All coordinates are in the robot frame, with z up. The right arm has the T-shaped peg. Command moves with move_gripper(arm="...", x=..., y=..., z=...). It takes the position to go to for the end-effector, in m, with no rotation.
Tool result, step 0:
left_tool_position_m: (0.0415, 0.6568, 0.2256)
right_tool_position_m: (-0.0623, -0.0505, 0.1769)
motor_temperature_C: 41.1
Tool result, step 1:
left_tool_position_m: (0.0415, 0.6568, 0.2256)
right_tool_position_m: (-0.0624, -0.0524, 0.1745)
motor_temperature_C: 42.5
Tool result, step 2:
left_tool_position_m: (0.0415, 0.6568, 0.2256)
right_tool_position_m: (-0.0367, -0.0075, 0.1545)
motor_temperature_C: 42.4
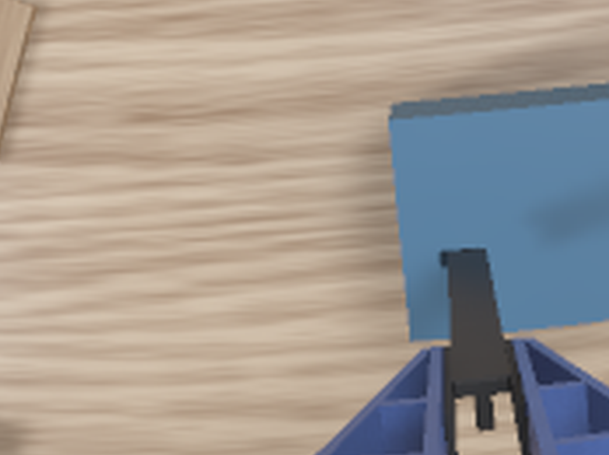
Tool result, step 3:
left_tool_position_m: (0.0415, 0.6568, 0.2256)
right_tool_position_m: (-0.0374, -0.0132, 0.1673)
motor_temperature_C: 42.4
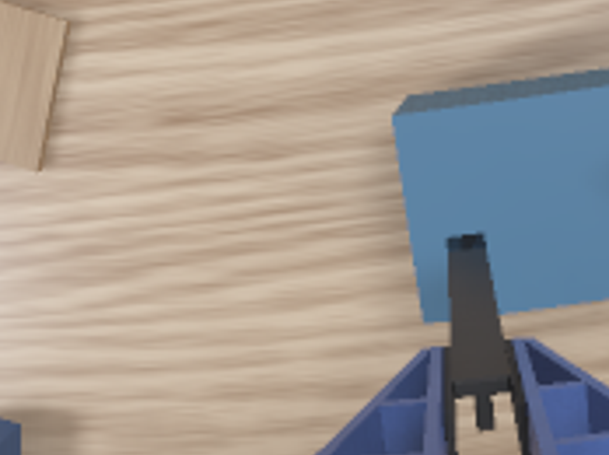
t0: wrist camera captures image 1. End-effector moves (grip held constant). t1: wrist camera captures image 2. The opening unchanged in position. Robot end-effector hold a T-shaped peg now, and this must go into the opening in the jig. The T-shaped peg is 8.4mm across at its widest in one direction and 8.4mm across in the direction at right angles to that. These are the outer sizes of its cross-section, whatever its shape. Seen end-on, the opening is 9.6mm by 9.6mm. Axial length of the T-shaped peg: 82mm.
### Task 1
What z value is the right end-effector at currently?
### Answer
0.1673
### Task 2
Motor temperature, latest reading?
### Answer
42.4 C
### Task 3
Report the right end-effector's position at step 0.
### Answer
(-0.0623, -0.0505, 0.1769)
